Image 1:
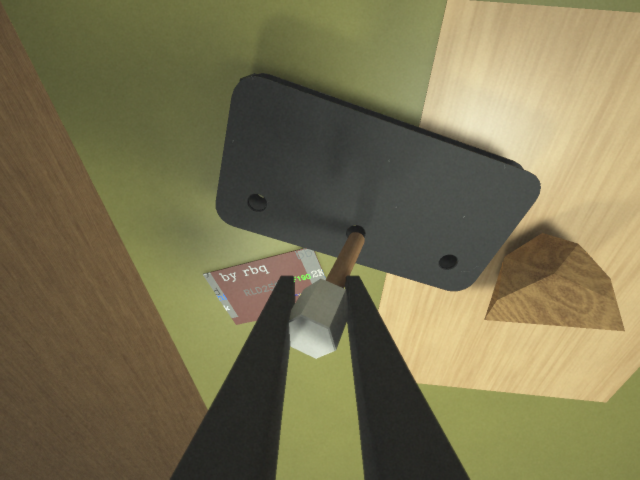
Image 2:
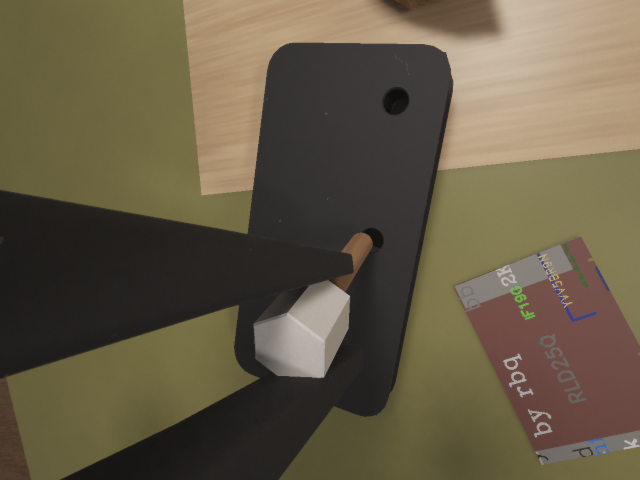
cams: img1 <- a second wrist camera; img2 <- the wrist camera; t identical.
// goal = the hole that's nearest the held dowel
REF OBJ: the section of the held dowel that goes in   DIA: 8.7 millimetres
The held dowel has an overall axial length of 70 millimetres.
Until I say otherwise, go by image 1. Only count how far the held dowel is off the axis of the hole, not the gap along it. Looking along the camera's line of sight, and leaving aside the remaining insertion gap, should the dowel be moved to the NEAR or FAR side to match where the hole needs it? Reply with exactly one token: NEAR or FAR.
FAR
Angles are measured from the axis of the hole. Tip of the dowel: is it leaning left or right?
Right.
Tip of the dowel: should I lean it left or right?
Left.
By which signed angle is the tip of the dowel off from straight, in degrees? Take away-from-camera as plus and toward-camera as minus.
+2.4°
